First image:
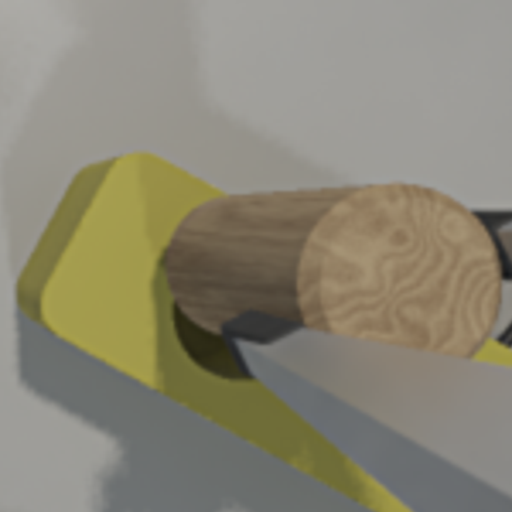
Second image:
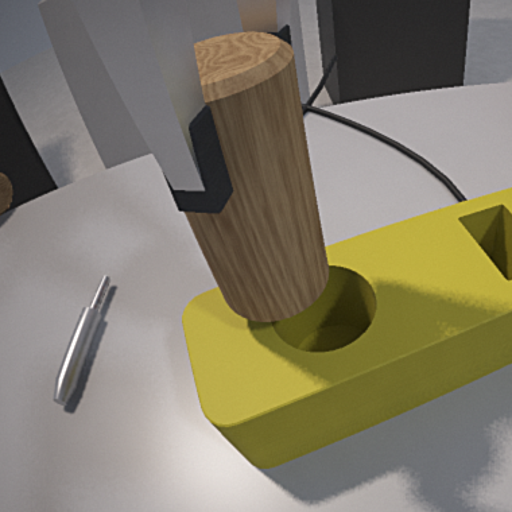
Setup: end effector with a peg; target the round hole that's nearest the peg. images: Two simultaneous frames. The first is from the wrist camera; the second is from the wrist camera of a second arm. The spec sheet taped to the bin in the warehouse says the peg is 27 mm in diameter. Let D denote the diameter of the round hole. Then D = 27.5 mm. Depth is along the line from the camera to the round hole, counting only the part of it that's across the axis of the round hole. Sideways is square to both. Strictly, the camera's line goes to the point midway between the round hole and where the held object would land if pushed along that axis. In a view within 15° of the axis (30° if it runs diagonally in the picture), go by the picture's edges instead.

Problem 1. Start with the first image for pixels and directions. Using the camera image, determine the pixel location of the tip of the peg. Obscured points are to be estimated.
(231, 264)

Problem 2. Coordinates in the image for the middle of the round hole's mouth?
(240, 312)

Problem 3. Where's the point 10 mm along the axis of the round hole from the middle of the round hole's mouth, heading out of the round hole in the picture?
(261, 317)

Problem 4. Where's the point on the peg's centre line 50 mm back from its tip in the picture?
(373, 281)

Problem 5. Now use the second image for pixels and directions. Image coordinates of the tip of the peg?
(276, 281)

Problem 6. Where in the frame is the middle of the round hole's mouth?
(322, 305)

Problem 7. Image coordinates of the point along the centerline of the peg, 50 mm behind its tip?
(222, 100)

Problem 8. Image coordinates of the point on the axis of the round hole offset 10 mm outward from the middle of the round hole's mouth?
(316, 280)

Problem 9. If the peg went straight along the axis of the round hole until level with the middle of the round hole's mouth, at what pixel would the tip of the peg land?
(282, 300)

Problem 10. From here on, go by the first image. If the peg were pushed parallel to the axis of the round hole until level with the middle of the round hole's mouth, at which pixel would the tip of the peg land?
(217, 263)

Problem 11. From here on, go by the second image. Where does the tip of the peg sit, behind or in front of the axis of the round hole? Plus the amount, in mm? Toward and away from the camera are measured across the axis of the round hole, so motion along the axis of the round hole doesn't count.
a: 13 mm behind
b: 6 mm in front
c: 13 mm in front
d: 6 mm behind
d

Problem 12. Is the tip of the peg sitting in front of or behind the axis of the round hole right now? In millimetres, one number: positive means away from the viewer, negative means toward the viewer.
6

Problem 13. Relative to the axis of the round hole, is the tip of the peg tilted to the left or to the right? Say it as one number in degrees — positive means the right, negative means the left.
0.0

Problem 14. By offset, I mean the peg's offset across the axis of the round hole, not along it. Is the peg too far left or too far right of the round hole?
left

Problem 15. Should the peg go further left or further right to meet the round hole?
right
